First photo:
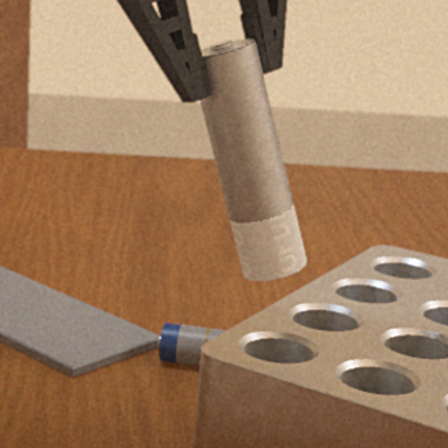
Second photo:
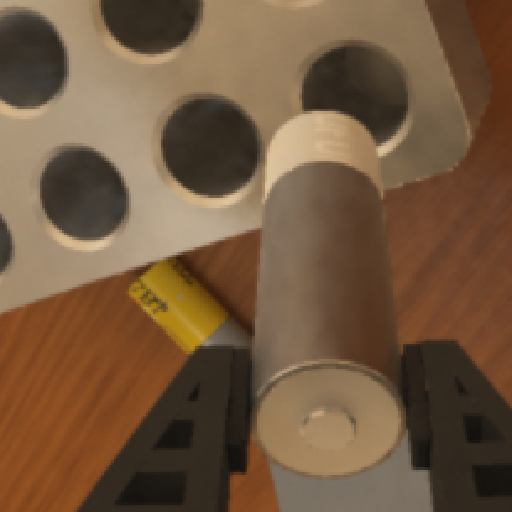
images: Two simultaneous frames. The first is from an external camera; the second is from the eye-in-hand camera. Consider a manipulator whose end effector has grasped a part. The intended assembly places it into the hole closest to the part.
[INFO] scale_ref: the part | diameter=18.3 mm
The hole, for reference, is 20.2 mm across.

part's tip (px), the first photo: [275, 269]
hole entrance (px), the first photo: [279, 346]
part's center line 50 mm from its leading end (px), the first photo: [234, 101]
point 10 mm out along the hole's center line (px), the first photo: [282, 314]
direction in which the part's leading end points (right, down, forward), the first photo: [0.25, 0.92, 0.29]
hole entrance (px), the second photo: [352, 101]
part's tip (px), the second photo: [322, 159]
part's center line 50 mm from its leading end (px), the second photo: [326, 344]
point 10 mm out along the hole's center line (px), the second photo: [340, 113]
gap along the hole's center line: 22.1 mm
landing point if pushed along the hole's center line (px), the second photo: [351, 126]
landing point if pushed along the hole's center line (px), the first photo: [268, 340]
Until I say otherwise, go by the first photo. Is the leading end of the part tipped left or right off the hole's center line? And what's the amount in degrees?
right, 18°
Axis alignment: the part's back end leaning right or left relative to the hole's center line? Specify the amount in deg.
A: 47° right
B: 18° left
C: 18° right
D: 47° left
B
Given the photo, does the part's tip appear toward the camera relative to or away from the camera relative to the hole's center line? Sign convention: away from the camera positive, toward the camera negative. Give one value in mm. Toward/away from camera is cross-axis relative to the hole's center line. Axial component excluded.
3.7
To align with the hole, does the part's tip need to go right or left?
right
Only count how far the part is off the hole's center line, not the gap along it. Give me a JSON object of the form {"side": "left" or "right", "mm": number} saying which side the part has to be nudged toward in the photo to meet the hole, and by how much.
{"side": "right", "mm": 3.2}
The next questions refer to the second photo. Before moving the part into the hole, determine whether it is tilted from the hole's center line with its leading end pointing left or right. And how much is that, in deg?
left, 14°
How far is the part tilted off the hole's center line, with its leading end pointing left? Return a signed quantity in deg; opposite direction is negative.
14
